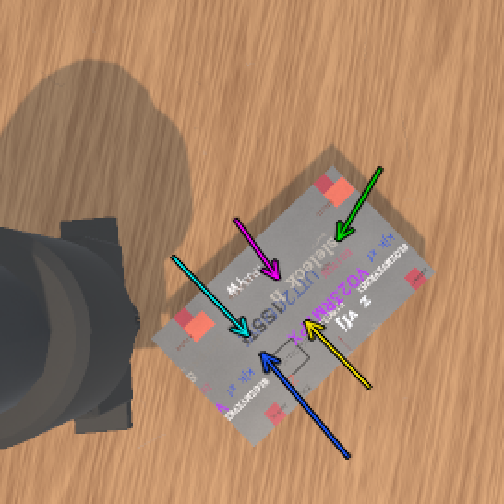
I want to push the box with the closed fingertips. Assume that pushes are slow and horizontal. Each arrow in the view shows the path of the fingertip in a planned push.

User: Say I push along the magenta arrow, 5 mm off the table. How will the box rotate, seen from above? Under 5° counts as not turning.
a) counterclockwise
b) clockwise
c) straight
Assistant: c

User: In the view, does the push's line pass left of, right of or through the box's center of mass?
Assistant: Through it

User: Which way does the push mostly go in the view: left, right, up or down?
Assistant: down

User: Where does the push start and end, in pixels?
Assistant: From [236, 220] to [277, 277]
